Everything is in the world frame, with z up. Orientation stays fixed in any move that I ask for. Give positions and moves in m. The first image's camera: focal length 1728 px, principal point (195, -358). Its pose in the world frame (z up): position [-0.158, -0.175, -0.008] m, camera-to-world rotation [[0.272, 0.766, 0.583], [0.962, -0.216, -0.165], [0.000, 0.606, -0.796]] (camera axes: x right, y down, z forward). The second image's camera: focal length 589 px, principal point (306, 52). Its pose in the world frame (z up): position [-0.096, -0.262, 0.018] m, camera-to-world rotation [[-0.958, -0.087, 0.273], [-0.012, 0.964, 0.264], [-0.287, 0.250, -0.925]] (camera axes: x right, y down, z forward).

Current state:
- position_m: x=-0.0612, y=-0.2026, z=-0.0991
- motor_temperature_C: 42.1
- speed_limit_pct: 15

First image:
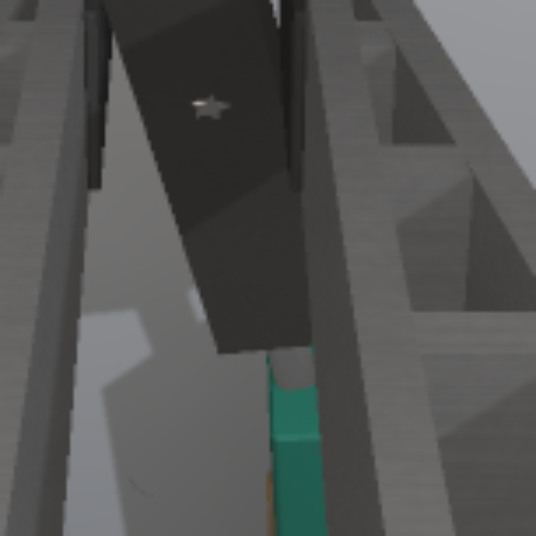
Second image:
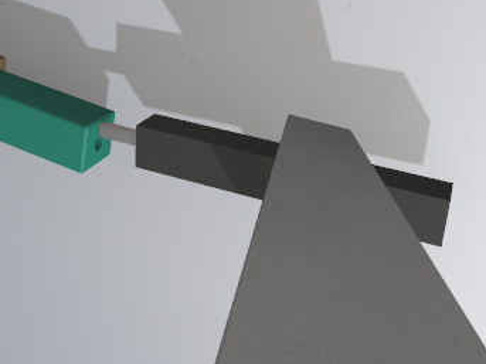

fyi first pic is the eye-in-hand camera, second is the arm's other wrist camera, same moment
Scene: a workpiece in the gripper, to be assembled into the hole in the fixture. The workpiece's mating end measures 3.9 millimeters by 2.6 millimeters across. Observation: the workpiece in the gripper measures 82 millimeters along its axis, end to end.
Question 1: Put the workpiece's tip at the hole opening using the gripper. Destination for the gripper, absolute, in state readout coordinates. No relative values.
x=-0.0600, y=-0.1990, z=-0.0992

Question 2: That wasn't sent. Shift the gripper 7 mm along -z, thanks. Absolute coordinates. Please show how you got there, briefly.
Now at x=-0.0612, y=-0.2026, z=-0.0991
Move by x=0.0000, y=0.0000, z=-0.0070
x: -0.0612 + 0.0000 = -0.0612
y: -0.2026 + 0.0000 = -0.2026
z: -0.0991 - 0.0070 = -0.1061
So: x=-0.0612, y=-0.2026, z=-0.1061
